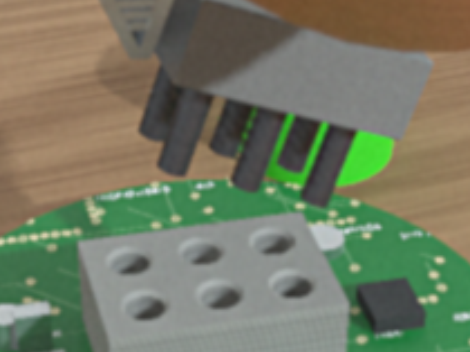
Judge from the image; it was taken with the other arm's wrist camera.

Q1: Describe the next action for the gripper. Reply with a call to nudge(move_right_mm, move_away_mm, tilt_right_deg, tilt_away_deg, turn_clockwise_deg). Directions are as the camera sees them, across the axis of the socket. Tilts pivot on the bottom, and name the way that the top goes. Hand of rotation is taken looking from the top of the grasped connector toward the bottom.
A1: nudge(-3.4, -3.2, -19, -11, 0)
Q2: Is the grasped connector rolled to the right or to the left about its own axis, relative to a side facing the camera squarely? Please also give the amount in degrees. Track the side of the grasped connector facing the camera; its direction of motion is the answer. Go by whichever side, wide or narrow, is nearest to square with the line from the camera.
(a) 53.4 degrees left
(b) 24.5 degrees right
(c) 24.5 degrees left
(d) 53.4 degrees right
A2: b
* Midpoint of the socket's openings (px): (210, 272)
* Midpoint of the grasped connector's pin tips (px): (233, 168)
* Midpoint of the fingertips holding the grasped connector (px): (272, 34)
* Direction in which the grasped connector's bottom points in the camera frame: [-0.35, 0.82, 0.46]
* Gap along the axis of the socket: 17.5 mm
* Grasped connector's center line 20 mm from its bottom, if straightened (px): (234, 50)
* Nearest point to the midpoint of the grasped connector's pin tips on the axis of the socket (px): (211, 179)
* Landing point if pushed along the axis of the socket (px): (231, 260)
